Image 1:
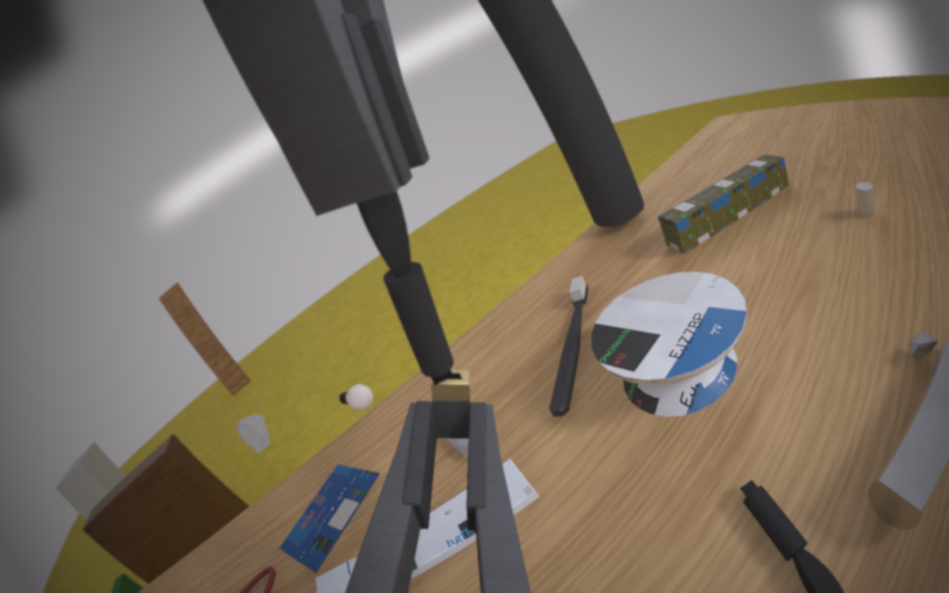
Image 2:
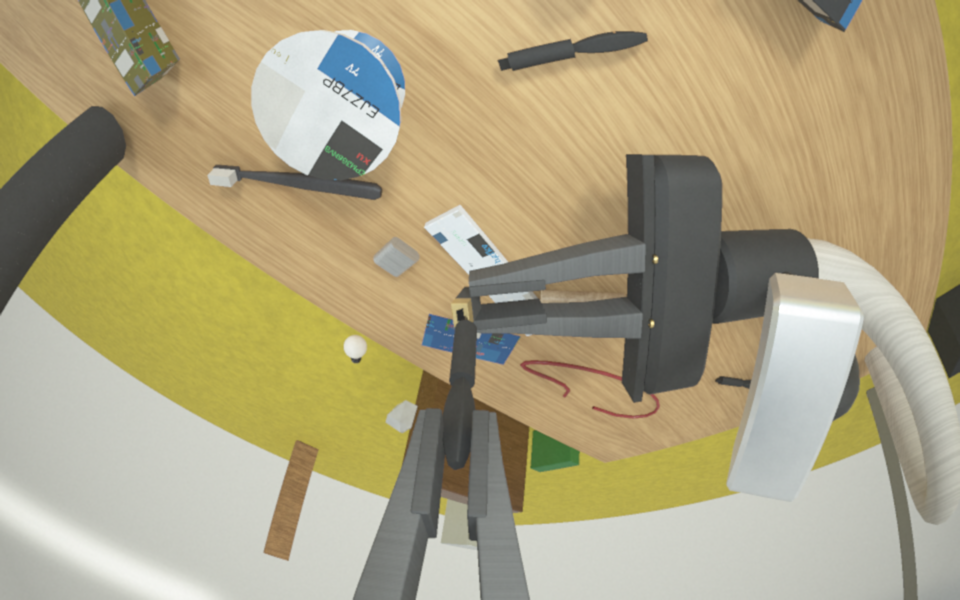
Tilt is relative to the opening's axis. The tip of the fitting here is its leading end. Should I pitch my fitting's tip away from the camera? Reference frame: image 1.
No.
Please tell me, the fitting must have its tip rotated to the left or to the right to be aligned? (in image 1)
To the left.
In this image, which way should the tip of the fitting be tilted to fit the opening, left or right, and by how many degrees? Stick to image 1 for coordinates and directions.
Left, 13 degrees
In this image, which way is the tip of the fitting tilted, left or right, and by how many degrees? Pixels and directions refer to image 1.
Right, 13 degrees
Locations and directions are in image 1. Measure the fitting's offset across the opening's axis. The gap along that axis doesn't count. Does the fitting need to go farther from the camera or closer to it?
Farther from the camera, by 3 mm.
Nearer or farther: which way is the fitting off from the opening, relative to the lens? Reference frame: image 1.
Nearer
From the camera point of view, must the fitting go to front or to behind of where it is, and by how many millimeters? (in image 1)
To behind, 3 mm
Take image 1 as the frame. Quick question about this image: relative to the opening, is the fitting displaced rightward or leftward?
It's displaced leftward.
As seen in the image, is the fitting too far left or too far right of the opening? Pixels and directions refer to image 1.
Too far left
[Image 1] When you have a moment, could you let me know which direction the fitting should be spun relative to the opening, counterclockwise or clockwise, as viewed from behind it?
Clockwise
